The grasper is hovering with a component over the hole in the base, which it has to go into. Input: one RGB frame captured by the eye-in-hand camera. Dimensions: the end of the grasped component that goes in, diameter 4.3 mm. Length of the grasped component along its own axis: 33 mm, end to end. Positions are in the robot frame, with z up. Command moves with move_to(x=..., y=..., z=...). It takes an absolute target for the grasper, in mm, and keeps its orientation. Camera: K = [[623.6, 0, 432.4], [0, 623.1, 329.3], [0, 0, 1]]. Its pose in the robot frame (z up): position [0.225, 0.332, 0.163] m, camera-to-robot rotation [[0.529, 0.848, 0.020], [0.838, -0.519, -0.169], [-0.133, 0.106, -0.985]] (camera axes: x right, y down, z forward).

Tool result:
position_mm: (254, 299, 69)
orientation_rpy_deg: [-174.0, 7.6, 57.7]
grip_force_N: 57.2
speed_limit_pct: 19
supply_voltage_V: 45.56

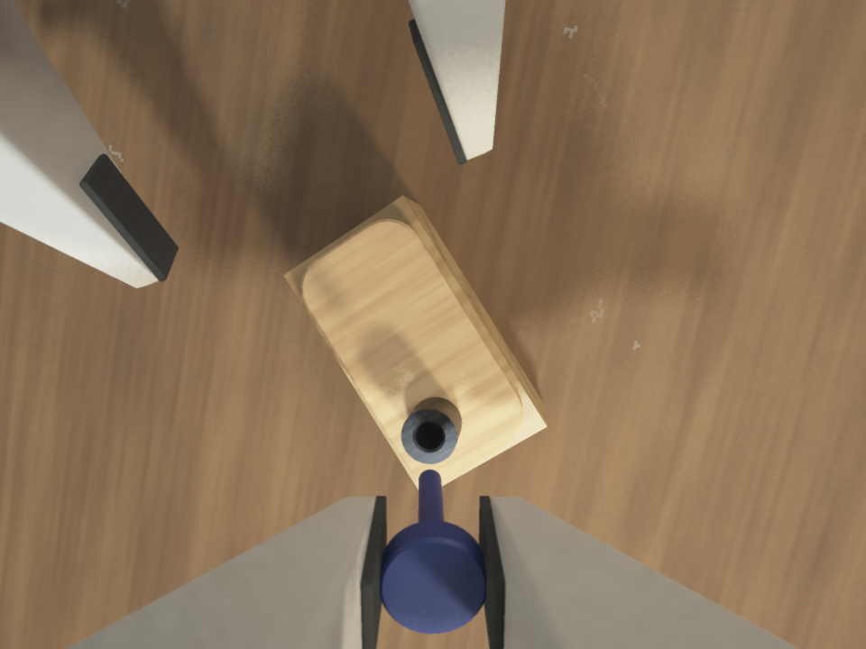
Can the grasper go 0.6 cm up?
move_to(x=254, y=299, z=75)
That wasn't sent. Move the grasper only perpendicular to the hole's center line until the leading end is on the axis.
move_to(x=249, y=300, z=69)
